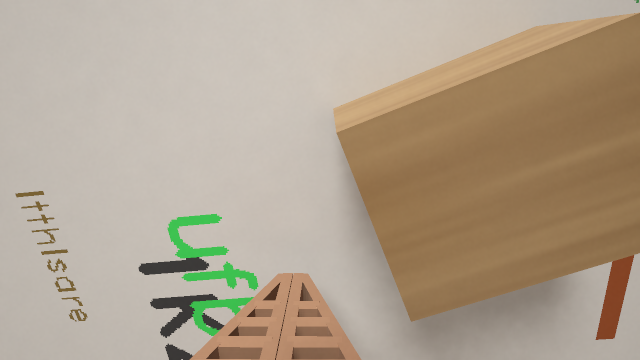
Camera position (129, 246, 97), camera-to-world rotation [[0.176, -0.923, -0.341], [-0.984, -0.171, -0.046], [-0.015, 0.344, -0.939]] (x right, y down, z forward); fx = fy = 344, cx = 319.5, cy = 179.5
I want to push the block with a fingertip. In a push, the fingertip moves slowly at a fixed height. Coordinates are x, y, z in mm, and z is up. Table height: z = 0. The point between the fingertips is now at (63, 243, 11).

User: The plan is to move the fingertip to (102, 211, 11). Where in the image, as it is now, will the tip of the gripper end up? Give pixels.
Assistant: (436, 183)

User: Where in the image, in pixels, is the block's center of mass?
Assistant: (475, 168)

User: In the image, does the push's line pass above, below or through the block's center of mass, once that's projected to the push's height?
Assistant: Through it

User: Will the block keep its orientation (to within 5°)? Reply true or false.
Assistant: true
